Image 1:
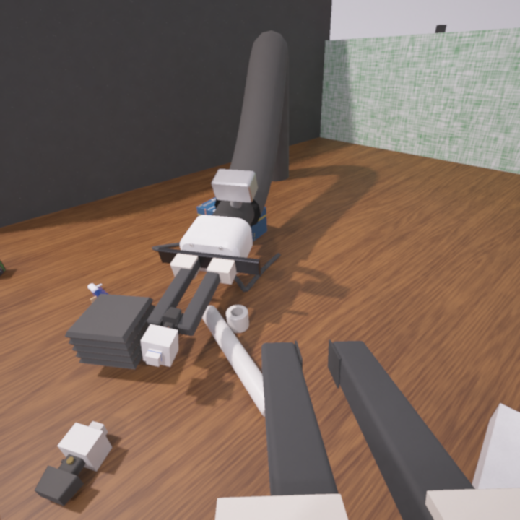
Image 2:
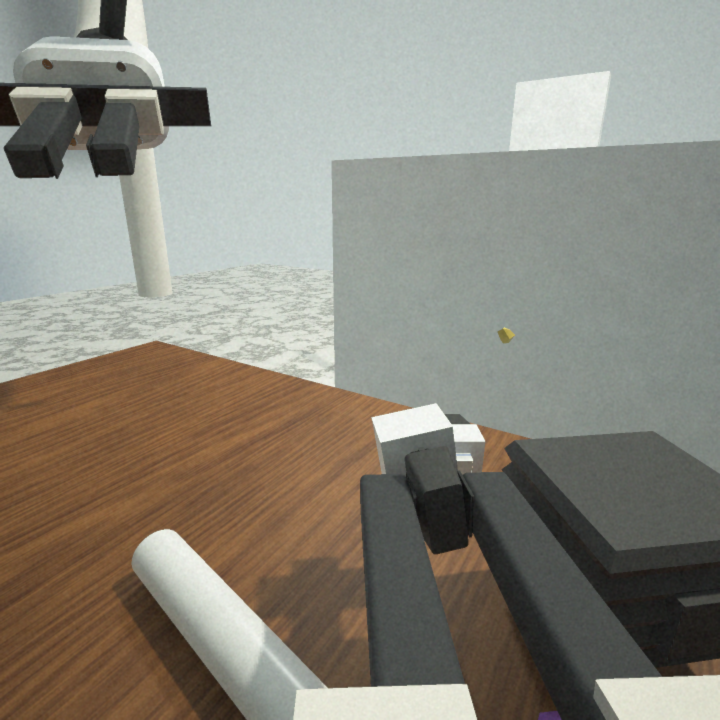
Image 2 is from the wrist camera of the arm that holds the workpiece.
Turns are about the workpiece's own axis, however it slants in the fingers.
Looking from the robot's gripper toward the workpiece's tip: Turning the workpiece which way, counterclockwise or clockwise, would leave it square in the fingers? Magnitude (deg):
clockwise, 9.7°
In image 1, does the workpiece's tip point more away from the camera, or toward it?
toward
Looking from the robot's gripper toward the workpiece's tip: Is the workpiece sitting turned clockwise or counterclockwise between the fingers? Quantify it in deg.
counterclockwise, 9.7°
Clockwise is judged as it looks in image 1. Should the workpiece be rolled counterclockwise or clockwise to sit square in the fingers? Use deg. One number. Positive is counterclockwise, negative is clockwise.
9.7
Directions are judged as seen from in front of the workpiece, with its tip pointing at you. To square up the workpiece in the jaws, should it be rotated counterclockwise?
yes
